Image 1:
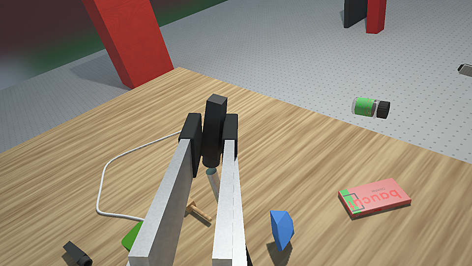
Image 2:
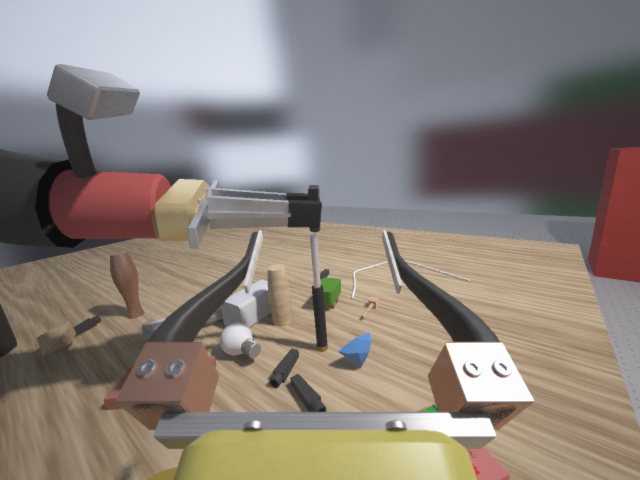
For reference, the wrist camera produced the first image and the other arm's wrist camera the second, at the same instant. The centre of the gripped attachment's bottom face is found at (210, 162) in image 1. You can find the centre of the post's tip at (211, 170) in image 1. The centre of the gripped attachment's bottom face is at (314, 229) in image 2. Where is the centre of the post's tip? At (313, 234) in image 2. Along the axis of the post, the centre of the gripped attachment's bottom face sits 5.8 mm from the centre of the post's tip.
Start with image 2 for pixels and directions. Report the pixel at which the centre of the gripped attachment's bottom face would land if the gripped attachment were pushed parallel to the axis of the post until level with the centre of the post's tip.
(315, 234)
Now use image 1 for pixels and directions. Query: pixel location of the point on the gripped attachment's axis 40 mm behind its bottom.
(215, 112)
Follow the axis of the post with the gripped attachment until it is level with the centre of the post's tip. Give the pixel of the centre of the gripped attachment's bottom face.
(213, 168)
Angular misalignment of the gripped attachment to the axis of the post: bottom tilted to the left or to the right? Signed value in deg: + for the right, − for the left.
-18
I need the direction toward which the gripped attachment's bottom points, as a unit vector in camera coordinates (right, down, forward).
[-0.12, 0.80, 0.58]
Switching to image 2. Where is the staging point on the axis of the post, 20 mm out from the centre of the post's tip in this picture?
(311, 216)
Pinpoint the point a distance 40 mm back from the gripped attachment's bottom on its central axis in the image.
(313, 195)
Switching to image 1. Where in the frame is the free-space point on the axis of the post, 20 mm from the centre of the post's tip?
(203, 148)
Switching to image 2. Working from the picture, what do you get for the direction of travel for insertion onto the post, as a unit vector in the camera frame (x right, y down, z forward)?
[0.07, 0.96, 0.27]
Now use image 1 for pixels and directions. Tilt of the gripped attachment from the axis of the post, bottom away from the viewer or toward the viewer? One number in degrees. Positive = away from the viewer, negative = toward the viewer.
7
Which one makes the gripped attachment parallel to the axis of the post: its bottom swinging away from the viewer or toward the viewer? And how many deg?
Toward, 7°
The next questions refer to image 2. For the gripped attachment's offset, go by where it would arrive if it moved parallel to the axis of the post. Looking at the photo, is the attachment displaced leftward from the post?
No
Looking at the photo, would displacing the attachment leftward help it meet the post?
Yes
